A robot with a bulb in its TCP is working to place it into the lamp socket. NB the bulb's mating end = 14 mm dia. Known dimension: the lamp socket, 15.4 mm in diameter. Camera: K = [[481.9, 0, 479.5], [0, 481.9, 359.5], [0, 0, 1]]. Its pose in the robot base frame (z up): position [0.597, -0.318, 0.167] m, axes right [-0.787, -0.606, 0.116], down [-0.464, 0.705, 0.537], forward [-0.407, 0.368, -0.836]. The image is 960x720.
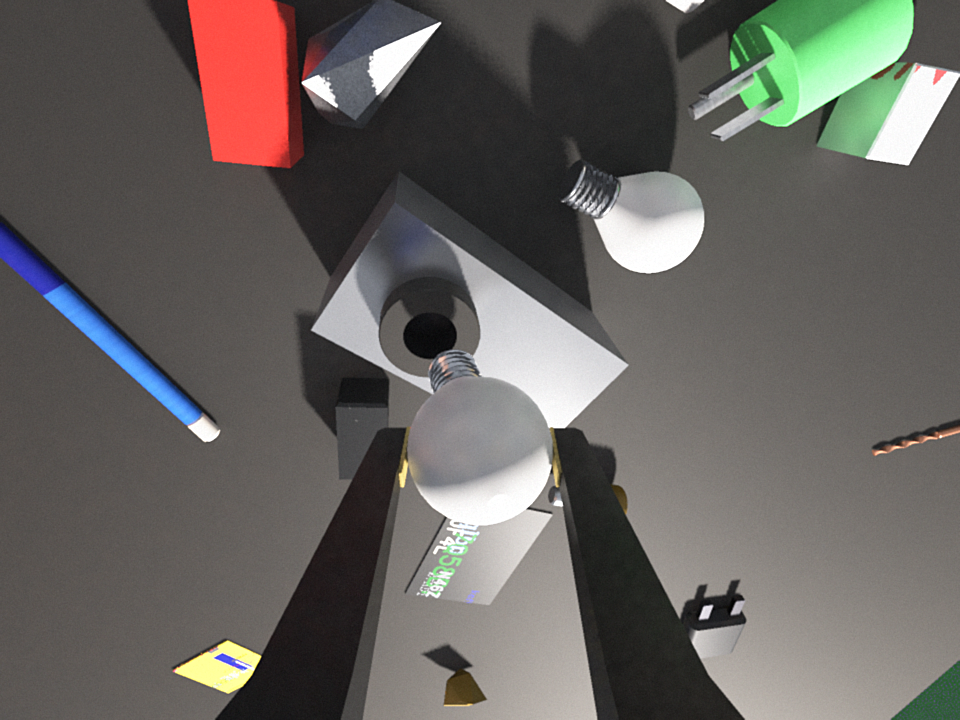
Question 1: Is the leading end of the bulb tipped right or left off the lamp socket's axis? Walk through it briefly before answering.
Leading end at (452, 369)
30 mm back along its center line: (477, 441)
If it were straight, that would be at (461, 443)
The difference has a component of 16.4 px right
At about 4.43 px/mm, that's 16.4 / 4.43 = 3.7 mm
Its back end leans asin(3.7 / 30) = 7° that way, so its leading end points left
So: left

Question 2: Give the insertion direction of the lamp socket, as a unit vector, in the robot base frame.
[0.00, 0.00, -1.00]

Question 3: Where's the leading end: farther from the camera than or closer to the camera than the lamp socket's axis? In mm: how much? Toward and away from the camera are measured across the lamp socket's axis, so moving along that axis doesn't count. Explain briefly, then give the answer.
Leading end at (452, 369), lamp socket at (430, 336)
Gap along the axis ≈ 8.5 mm
Pushed straight in, it lands at (450, 353)
Its miss has a component of 18.6 px farther from the camera
Scale that way ≈ 2.98 px/mm
Offset = 18.6 / 2.98 = 6.2 mm
So: farther, 6.2 mm

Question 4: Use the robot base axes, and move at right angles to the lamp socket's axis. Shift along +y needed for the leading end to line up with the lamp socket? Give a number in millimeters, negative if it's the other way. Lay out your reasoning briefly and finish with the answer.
Move right ≈ -5.3 mm, along [-0.77, -0.64, 0.00]
Move farther from the camera ≈ -6.2 mm, along [-0.64, 0.77, 0.00]
y: -5.3 × -0.64 + -6.2 × 0.77 = -1.4 mm
So: -1.4

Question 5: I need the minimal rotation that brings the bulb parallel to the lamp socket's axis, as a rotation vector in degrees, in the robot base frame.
[-4, 6, 0]

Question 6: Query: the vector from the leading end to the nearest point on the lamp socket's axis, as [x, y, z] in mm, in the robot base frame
[8.0, -1.4, 0.0]
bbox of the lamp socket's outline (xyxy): [403, 312, 457, 359]
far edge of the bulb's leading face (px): (453, 389)
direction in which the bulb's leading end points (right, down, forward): [-0.24, -0.52, 0.82]
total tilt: 7°
